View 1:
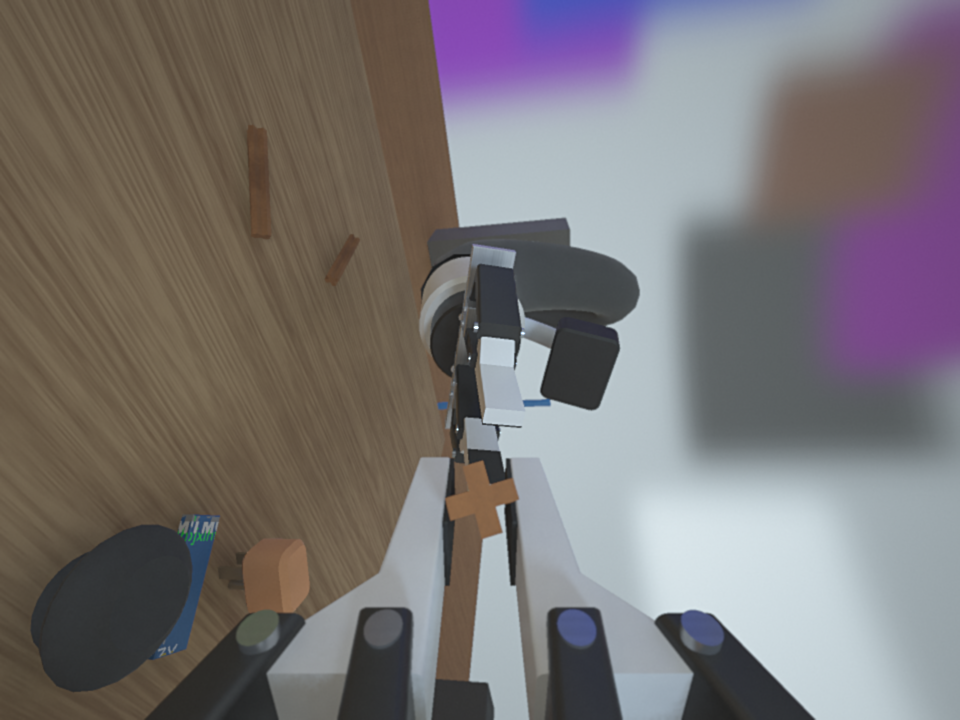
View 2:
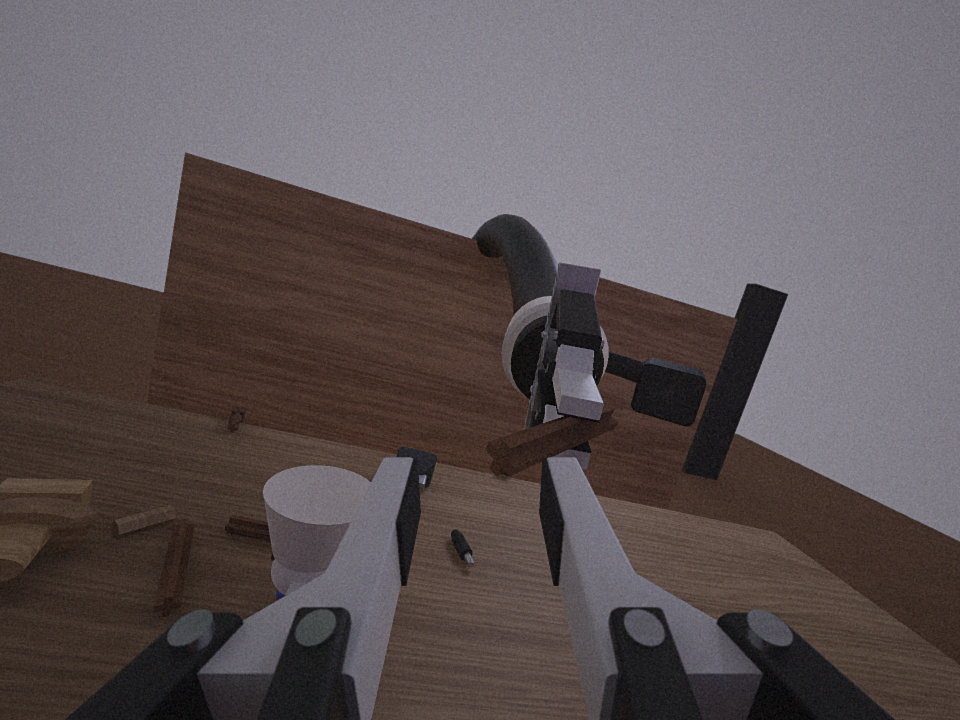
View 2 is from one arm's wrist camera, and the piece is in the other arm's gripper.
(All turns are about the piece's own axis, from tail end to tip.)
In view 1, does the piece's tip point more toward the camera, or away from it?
Away
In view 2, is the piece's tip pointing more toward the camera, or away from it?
Toward
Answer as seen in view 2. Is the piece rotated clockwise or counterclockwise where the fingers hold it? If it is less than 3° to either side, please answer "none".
Clockwise
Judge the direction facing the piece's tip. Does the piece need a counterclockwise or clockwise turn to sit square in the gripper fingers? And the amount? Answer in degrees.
Counterclockwise, 16°
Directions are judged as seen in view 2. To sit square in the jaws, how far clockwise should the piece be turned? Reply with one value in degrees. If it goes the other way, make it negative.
-16
